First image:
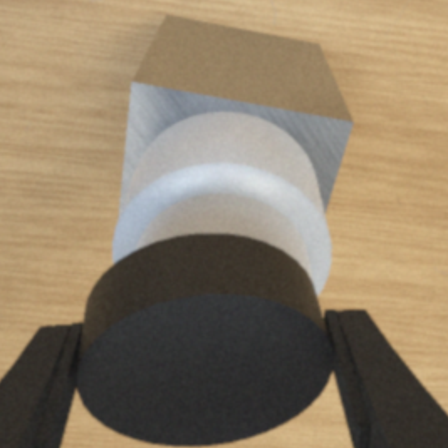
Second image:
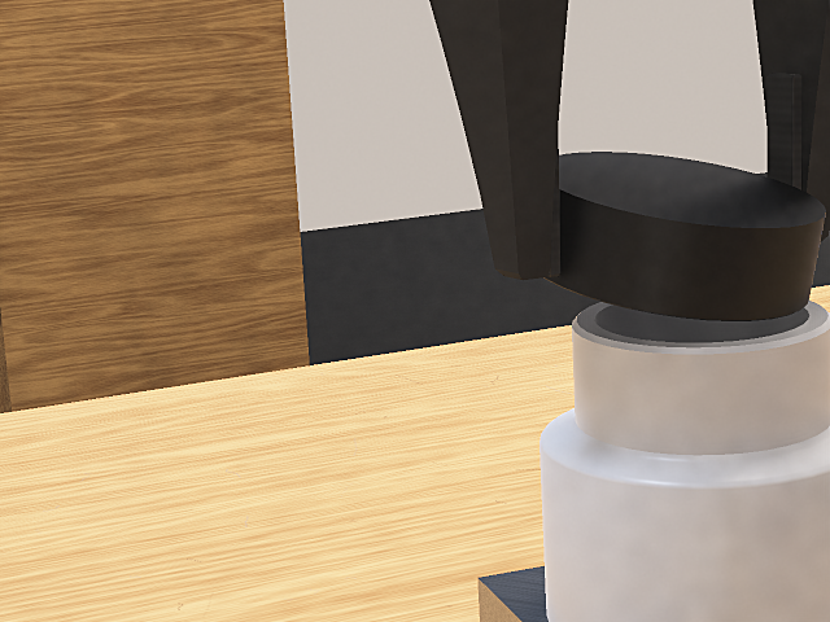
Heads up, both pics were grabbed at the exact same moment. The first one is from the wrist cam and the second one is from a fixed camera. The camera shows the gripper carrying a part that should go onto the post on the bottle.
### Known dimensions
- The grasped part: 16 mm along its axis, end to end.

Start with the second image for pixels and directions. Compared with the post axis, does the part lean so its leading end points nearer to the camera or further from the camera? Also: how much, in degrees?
3° further
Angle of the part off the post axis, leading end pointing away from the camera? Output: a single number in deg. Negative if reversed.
3
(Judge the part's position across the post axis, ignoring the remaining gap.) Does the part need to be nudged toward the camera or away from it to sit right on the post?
Toward it
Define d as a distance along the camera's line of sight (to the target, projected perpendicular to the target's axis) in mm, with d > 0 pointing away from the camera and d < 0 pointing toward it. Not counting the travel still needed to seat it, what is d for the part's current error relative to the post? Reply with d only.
3
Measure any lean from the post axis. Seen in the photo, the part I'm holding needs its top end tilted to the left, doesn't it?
Yes
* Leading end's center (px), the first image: (203, 317)
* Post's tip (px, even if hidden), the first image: (219, 315)
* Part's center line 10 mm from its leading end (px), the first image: (206, 355)
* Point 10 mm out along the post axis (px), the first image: (218, 347)
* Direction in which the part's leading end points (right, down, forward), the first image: [-0.12, -0.62, 0.77]
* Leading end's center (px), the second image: (665, 275)
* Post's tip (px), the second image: (701, 315)
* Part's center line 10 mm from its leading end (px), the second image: (674, 220)
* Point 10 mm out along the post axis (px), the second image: (699, 259)
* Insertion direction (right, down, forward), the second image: [0.06, 0.97, 0.23]
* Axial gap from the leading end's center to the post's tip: 7 mm
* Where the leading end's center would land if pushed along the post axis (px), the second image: (666, 313)
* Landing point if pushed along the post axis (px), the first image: (204, 297)
